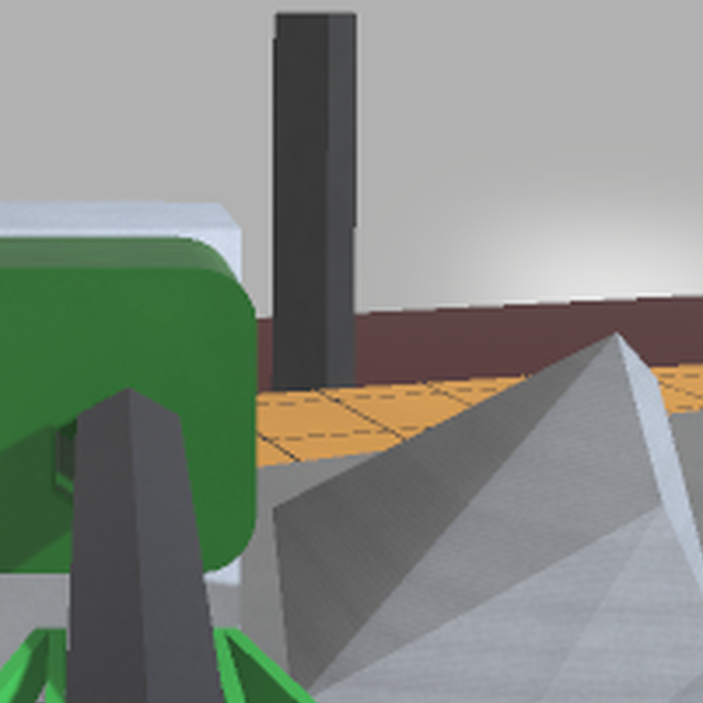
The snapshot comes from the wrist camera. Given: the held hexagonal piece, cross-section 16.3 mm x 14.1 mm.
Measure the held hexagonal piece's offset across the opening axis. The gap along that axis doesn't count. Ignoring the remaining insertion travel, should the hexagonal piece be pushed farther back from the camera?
Yes.

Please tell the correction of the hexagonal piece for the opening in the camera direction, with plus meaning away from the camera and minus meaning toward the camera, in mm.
+4 mm

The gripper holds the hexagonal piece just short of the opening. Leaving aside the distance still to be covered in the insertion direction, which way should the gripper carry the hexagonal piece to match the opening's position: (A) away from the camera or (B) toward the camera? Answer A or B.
A

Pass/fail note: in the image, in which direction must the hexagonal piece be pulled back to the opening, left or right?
Left

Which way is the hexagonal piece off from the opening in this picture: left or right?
right

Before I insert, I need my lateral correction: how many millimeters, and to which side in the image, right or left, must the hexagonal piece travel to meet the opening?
3 mm, left

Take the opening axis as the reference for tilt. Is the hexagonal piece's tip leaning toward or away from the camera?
It's leaning toward the camera.

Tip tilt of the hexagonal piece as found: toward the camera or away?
As found, the tip is tilted 5.2° toward the camera.

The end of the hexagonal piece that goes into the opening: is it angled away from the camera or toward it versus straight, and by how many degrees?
Toward the camera, 5.2°
